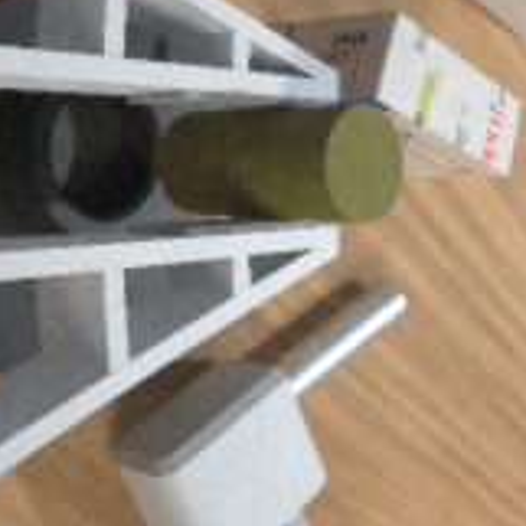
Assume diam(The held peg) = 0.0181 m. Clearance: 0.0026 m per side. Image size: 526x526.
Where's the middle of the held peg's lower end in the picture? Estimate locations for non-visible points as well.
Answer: [196, 162]

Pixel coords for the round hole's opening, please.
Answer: [107, 150]

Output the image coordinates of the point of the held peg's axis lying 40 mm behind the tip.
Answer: [357, 163]

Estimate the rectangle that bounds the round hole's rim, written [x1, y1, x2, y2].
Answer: [54, 84, 156, 215]

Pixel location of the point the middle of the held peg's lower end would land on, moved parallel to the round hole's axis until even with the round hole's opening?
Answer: [155, 162]

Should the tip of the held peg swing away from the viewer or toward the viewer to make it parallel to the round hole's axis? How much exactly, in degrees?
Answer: 0 deg

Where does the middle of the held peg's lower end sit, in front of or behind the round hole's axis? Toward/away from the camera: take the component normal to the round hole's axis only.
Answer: Behind

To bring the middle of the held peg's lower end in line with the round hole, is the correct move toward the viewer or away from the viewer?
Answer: Toward

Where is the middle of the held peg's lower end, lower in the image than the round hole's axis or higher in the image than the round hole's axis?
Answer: Lower

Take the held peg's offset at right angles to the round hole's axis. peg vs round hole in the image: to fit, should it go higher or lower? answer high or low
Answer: high

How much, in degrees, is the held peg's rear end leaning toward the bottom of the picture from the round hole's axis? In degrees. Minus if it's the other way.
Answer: 0
